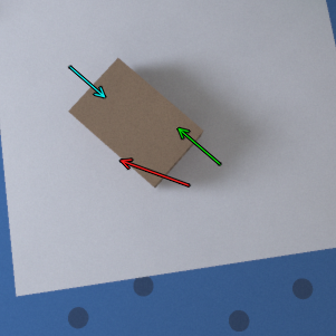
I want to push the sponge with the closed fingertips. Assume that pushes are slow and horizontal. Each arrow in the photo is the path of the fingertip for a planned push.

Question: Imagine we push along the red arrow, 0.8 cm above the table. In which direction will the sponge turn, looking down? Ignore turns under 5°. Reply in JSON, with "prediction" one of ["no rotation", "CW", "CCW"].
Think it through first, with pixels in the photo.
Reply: The push goes from (188, 185) to (121, 160).
In the photo, it goes mostly left.
The center of mass is at (137, 124).
The push's line passes below the center of mass.
Pushing left, below the center of mass, turns it clockwise.
Answer: {"prediction": "CW"}
